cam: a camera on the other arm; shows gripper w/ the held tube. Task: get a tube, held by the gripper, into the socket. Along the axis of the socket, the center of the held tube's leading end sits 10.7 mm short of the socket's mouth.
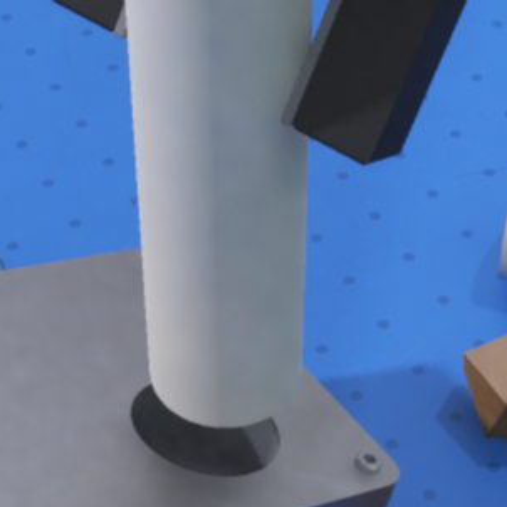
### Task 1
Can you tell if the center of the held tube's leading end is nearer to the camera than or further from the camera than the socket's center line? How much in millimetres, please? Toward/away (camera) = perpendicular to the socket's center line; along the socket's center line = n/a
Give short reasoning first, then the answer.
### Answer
Leading end at [226, 368], socket at [206, 425]
Gap along the axis ≈ 10.7 mm
Pushed straight in, it lands at [210, 417]
Its miss has a component of 9.0 px further from the camera
Scale that way ≈ 3.58 px/mm
Offset = 9.0 / 3.58 = 2.5 mm
Final answer: 2.5 mm further
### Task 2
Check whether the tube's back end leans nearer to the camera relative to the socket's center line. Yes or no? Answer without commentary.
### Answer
yes
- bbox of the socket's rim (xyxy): [130, 377, 280, 476]
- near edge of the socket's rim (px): [191, 471]
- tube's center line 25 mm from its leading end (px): [224, 263]
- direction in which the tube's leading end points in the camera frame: [-0.05, 0.60, 0.80]
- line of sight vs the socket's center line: 53°
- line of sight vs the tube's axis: 40°
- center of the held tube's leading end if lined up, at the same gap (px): [221, 376]
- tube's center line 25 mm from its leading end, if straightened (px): [265, 243]
